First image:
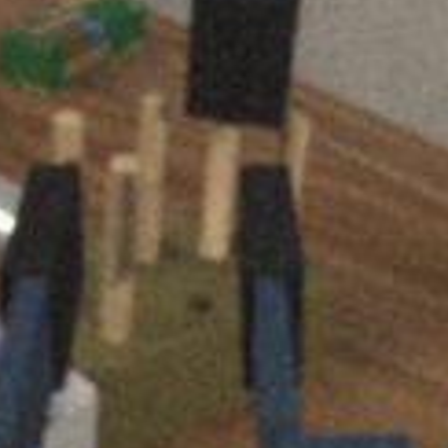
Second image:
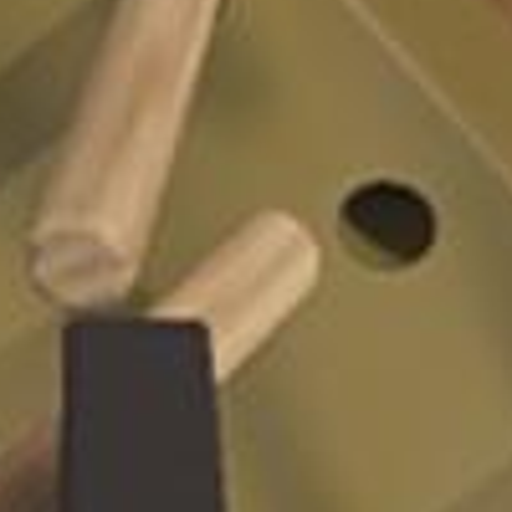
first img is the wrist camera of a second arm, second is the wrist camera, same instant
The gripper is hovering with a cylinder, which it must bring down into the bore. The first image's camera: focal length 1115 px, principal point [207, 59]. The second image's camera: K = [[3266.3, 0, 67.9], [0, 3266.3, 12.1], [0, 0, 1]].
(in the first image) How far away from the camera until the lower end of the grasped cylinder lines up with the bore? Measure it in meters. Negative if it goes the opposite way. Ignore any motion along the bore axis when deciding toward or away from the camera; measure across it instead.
-0.007

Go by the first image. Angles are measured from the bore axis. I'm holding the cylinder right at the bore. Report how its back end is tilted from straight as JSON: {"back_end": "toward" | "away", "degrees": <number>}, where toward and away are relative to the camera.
{"back_end": "away", "degrees": 18}

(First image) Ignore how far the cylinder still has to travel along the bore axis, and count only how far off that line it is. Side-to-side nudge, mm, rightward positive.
-2 mm

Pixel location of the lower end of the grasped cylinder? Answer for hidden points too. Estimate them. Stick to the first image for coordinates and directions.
[212, 257]

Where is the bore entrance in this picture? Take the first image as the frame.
[199, 302]

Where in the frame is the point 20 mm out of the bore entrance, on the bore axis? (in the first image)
[207, 225]

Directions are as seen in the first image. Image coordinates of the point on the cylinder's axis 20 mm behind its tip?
[221, 171]

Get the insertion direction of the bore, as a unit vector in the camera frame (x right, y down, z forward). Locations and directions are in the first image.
[-0.08, 0.92, 0.38]

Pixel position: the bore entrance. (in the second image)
[386, 226]

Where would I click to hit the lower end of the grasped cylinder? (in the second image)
[279, 250]

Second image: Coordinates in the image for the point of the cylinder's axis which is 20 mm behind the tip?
[150, 379]

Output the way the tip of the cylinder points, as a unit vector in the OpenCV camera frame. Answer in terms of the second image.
[0.46, -0.34, 0.82]

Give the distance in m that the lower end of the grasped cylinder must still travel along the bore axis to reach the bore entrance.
0.008 m

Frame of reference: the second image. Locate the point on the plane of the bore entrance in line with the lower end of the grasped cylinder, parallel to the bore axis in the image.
[290, 200]

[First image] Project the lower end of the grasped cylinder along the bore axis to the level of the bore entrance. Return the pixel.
[209, 286]

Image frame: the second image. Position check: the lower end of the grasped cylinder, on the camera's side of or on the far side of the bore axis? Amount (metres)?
0.001 m to the camera's side
